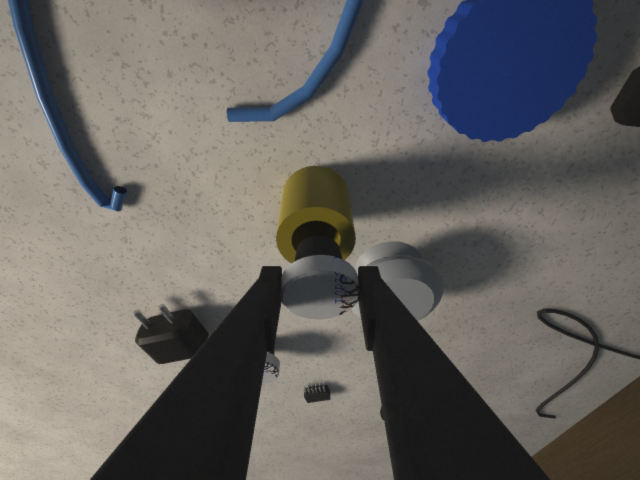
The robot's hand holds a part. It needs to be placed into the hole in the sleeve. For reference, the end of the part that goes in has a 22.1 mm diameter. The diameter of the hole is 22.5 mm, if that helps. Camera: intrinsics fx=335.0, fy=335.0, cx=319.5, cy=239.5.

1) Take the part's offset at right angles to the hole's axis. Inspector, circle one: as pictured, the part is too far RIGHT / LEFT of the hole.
Right

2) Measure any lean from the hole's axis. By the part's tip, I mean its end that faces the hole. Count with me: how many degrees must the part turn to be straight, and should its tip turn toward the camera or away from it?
7 degrees, away from the camera.
